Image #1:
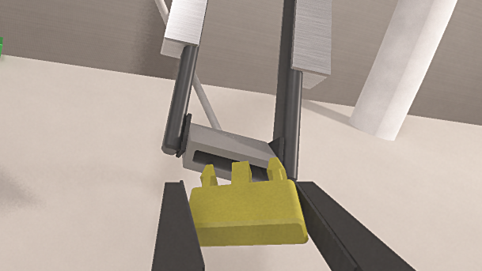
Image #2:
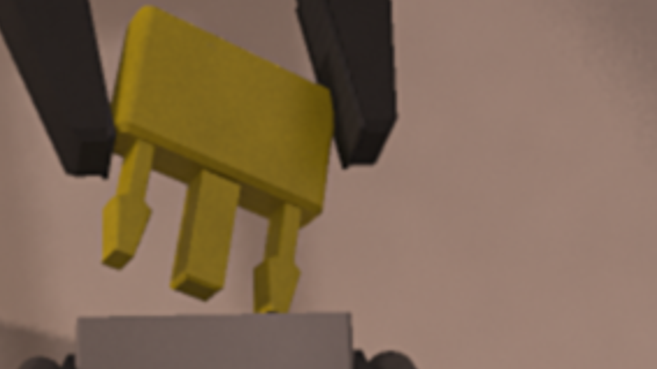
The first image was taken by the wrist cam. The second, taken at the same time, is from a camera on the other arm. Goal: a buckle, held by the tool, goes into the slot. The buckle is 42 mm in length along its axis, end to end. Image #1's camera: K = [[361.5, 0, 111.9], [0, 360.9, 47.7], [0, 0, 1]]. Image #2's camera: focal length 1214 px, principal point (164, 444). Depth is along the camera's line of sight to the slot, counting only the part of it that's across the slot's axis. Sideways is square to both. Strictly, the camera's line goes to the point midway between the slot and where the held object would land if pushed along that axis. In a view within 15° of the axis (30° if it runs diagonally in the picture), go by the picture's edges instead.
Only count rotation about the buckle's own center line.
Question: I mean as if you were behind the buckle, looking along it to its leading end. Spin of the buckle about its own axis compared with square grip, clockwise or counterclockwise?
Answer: counterclockwise
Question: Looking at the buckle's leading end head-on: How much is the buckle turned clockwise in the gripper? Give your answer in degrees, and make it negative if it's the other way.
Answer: 16
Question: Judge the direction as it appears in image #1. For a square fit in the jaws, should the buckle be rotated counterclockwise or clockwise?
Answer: clockwise
